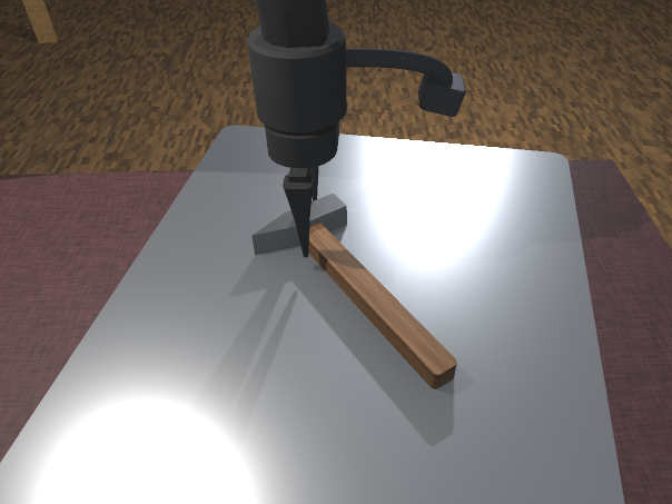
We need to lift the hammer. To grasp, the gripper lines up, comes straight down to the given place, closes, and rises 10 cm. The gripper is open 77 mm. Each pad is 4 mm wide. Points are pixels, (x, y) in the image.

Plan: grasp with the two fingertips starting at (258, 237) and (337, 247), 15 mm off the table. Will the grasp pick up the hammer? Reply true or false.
false
